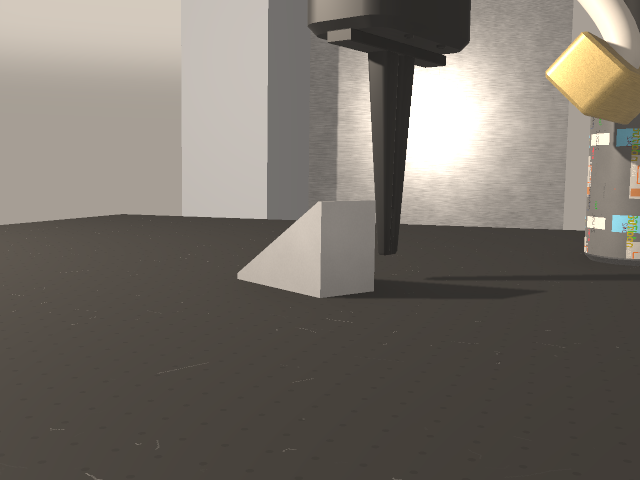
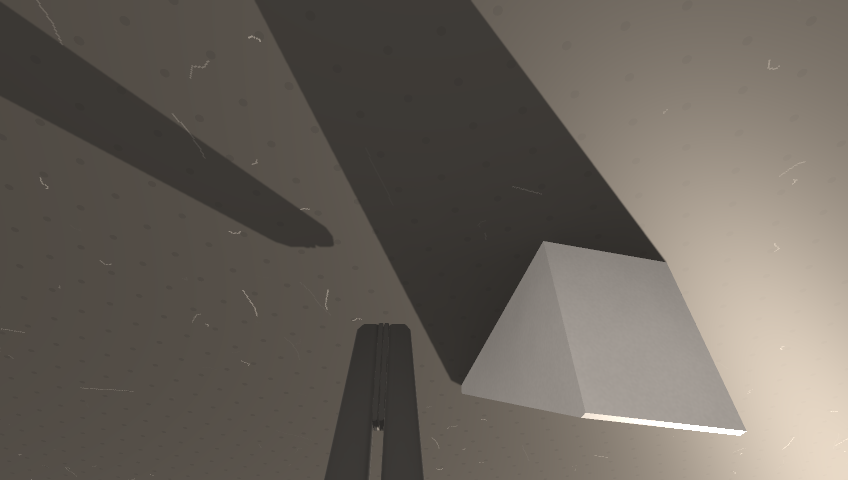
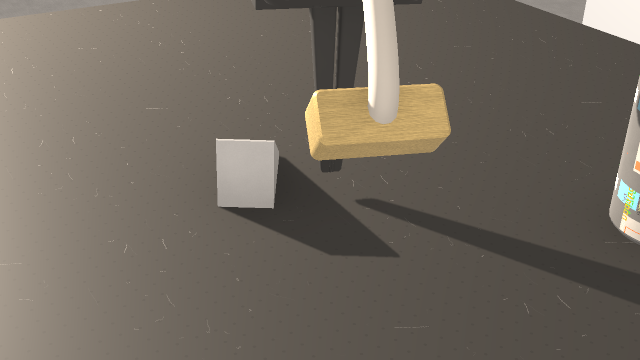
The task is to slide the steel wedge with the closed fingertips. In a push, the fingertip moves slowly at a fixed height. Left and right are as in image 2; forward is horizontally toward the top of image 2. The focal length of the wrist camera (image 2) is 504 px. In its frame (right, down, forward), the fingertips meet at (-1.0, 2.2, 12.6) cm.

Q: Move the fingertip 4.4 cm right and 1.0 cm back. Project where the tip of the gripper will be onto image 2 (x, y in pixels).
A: (554, 351)

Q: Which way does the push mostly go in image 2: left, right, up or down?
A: right

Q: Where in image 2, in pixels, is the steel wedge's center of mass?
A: (575, 358)

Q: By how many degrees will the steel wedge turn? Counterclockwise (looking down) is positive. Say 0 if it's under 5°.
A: 0
